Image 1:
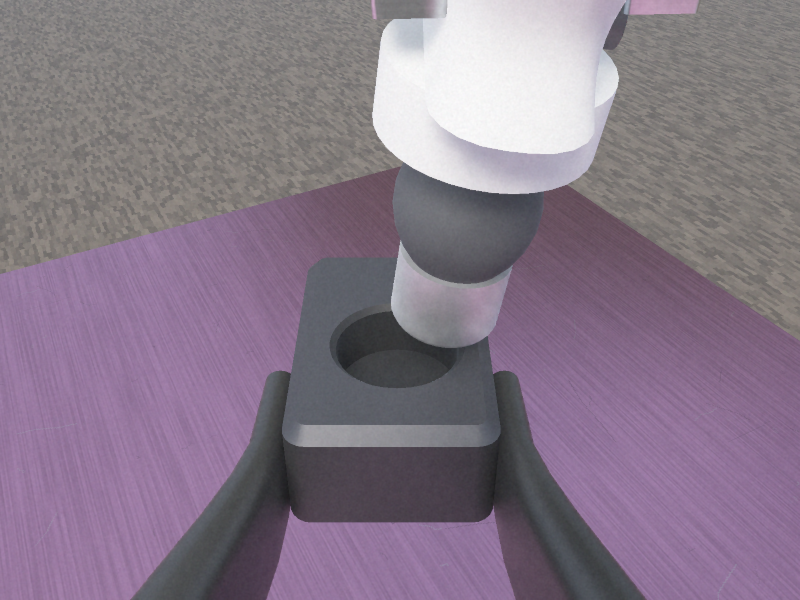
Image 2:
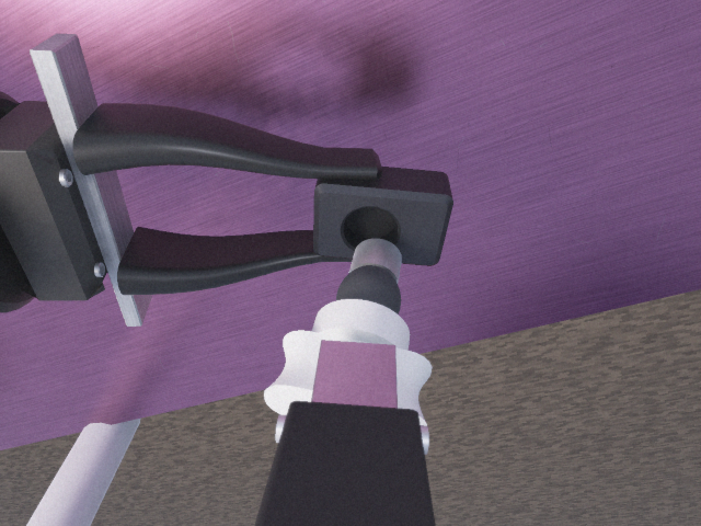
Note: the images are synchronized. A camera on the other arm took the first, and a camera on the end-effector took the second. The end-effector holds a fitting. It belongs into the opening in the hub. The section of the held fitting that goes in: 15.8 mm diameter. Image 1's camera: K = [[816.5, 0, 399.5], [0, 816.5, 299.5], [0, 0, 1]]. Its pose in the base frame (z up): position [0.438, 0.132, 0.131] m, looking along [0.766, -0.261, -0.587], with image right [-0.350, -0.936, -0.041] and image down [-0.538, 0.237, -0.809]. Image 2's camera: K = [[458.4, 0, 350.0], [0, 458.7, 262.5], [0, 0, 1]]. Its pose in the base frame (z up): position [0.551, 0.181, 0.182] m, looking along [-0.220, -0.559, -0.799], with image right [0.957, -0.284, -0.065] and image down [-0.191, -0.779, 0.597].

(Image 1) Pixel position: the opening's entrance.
(397, 342)
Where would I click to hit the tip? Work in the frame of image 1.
(443, 310)
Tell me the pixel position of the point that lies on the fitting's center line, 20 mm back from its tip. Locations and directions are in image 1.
(467, 200)
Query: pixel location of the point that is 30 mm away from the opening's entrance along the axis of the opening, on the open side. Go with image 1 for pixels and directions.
(396, 154)
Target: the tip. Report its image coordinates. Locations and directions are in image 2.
(378, 255)
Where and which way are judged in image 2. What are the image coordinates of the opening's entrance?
(370, 231)
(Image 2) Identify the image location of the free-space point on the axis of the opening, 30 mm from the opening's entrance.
(367, 294)
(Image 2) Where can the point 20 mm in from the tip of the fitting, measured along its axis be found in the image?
(368, 301)
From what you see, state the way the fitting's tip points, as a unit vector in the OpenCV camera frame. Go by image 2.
[0.19, -0.70, 0.68]
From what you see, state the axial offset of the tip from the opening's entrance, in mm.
3.3
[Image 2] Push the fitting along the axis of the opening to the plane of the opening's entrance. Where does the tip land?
(378, 249)
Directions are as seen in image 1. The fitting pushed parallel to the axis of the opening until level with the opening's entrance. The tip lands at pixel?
(442, 328)
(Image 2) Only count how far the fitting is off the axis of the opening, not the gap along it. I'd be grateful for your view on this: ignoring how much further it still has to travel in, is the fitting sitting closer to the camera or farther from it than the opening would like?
farther
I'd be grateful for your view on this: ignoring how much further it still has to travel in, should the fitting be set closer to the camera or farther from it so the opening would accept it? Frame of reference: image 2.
closer
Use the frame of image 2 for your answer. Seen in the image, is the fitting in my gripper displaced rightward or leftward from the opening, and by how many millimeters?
Rightward, 2.9 mm
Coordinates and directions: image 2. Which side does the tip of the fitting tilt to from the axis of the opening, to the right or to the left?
Right
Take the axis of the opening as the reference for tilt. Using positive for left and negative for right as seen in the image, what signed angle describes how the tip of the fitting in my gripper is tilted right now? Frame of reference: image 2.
-7°
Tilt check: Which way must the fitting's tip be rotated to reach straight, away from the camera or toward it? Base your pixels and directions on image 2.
The tip must be rotated 7° away from the camera.
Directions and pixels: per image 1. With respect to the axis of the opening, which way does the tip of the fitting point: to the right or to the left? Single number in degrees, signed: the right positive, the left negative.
-7
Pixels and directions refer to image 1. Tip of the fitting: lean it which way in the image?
Right
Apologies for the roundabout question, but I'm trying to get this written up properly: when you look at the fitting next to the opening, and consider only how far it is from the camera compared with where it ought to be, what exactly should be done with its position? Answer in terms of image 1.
Move it closer to the camera
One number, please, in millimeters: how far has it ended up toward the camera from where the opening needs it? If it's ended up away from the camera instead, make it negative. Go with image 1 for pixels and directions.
-3.6 mm
